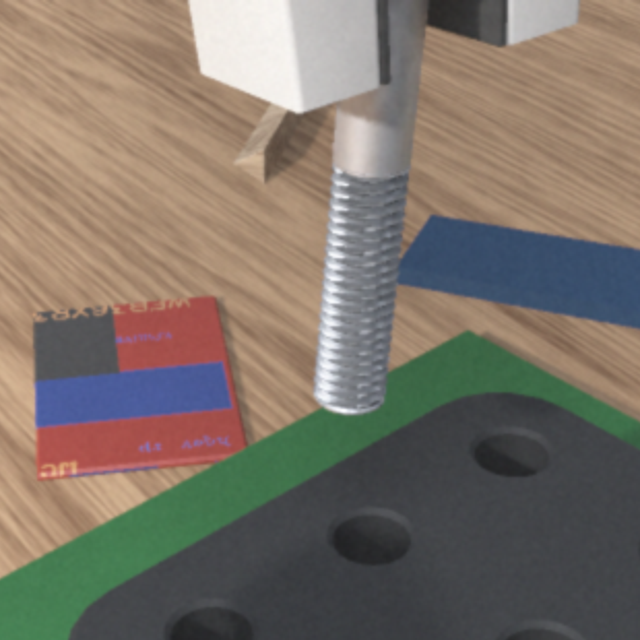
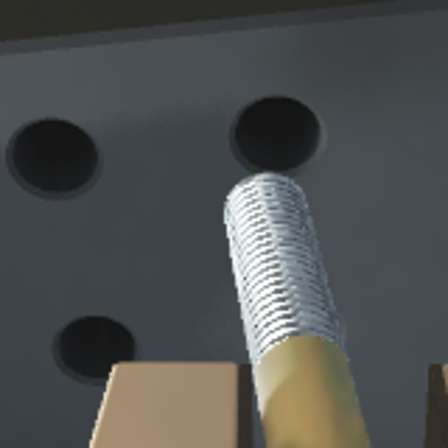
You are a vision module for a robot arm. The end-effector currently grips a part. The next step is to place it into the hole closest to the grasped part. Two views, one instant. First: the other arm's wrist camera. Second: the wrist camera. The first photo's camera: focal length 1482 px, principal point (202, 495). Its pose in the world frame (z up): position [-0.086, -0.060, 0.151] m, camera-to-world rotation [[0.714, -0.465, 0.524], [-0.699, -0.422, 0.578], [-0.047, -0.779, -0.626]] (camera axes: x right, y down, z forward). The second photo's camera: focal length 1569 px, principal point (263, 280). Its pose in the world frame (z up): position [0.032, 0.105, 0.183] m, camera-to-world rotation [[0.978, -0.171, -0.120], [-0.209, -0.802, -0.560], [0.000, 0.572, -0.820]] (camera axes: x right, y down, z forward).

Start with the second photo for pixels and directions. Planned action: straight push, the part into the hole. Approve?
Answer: Not yet. Tilt the part's tail end 6.3° to the left, pivoting on its tip. Move the part 1.4 mm to the right and 3.0 mm further from the camera. Then push it straight in.
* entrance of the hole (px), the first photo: (371, 535)
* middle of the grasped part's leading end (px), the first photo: (349, 397)
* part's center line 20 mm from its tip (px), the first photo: (365, 227)
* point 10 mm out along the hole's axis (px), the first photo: (373, 467)
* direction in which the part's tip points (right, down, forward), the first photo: [-0.03, 0.83, 0.56]
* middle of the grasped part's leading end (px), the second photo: (265, 206)
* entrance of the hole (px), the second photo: (278, 137)
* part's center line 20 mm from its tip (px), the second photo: (291, 325)
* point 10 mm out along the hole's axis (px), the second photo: (278, 187)
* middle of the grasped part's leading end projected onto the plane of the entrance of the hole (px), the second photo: (264, 112)
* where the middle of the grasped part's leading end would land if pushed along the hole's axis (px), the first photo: (346, 526)
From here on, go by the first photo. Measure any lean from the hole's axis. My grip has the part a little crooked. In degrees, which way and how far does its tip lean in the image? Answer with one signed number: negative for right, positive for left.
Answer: 3.8°
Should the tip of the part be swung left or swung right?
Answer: It should be swung right.
